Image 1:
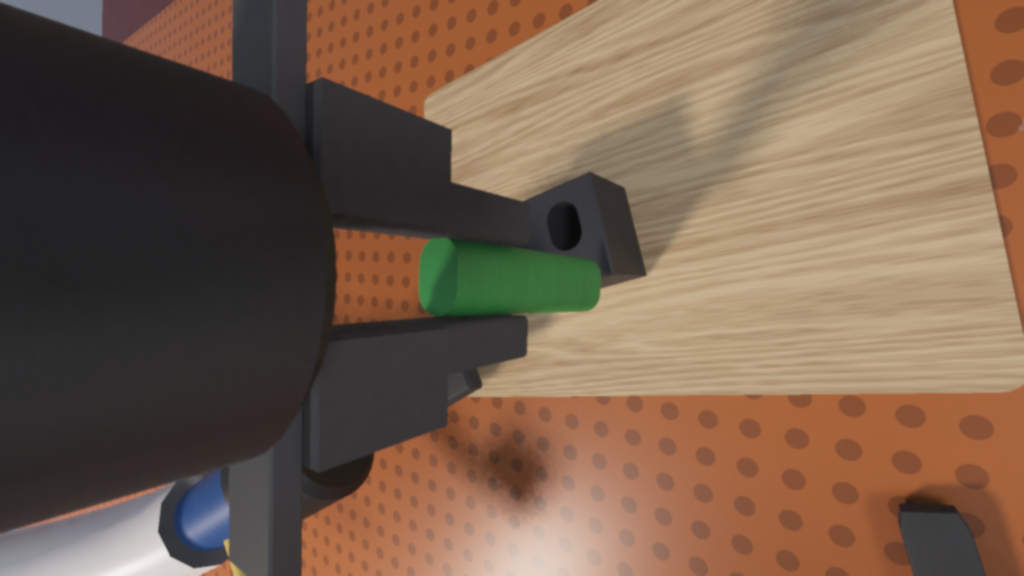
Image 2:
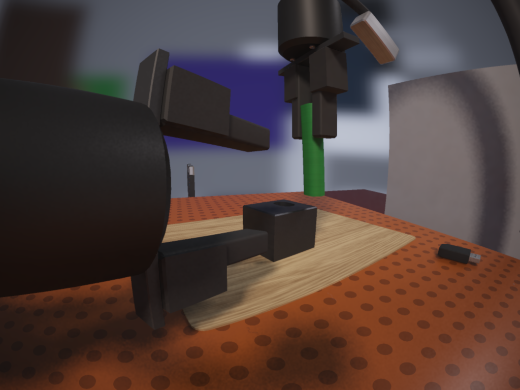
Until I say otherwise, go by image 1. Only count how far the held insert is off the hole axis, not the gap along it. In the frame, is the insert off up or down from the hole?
down
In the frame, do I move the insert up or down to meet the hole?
up
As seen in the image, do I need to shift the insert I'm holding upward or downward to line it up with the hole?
upward
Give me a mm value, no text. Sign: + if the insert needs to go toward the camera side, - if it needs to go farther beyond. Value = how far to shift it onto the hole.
-19.5
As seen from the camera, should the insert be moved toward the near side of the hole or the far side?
far
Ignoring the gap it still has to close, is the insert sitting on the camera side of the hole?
Yes
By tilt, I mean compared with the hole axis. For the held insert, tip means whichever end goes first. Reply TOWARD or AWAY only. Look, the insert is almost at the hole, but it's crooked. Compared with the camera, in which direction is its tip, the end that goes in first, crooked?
TOWARD
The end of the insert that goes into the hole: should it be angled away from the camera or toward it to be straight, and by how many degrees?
Away from the camera, 3°
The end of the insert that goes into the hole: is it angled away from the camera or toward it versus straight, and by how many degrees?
Toward the camera, 3°
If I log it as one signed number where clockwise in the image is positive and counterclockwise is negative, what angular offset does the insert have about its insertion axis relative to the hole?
16°
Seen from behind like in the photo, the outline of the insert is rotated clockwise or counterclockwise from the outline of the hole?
clockwise
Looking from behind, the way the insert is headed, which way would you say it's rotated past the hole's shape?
Clockwise.
